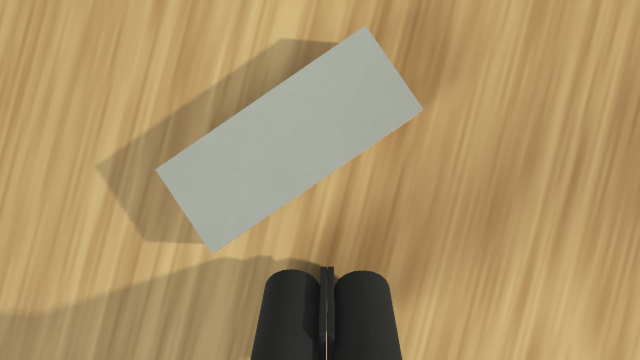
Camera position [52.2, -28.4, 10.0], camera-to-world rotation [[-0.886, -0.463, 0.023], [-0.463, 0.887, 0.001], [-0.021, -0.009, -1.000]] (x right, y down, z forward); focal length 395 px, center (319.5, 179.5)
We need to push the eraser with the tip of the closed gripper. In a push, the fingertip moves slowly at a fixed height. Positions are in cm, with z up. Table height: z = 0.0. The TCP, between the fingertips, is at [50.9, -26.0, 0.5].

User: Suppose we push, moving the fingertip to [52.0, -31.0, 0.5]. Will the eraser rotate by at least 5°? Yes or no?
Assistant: Yes

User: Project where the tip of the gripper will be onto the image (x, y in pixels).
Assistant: [385, 90]
